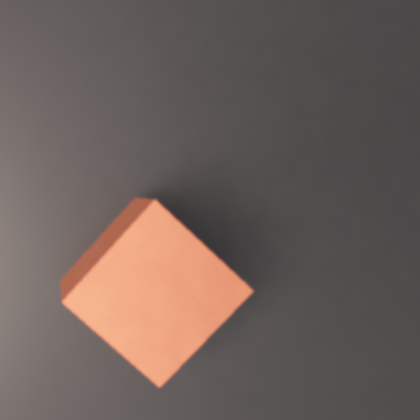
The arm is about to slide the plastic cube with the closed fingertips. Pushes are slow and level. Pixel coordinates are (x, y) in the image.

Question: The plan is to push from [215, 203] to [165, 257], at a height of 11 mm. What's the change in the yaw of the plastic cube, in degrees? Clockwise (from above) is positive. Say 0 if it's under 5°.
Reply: 0
